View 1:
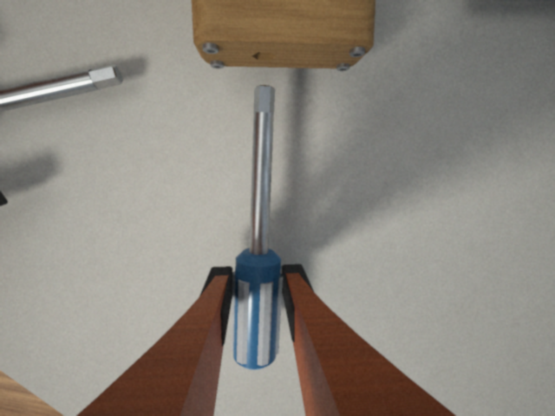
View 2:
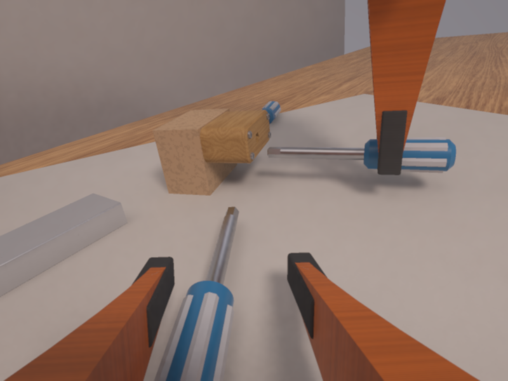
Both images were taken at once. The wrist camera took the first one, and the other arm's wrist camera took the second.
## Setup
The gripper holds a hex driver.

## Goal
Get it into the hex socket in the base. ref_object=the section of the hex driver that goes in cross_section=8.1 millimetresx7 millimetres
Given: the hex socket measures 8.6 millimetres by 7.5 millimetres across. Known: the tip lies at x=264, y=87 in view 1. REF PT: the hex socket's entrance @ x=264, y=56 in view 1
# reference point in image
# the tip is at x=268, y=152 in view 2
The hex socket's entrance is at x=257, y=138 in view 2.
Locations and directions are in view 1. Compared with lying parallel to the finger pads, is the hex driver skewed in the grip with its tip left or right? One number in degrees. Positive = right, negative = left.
3
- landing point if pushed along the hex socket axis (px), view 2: x=259, y=152
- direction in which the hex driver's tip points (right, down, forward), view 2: [-0.93, -0.06, 0.35]
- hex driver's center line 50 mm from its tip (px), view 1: x=260, y=213
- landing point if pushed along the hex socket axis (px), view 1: x=264, y=66
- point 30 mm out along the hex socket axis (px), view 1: x=265, y=145
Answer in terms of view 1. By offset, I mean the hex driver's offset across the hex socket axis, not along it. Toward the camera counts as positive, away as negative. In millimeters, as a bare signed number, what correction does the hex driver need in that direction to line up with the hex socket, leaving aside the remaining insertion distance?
11.1
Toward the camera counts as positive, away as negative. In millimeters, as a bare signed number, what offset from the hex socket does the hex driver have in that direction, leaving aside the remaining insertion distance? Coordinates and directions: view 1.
-11.1
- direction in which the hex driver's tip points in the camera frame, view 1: [0.05, -0.99, -0.16]
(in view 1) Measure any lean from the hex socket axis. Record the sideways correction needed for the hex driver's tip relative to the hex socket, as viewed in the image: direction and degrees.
Left, 3°
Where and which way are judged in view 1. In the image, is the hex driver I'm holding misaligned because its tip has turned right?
Yes
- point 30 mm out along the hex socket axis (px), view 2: x=298, y=137
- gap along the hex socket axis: 7.3 mm
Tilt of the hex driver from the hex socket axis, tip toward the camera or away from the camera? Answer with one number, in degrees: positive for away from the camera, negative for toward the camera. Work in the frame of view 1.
0
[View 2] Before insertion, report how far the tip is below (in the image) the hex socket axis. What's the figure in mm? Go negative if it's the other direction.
10.3
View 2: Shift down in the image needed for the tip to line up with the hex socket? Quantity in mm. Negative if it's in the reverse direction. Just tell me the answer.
-10.3
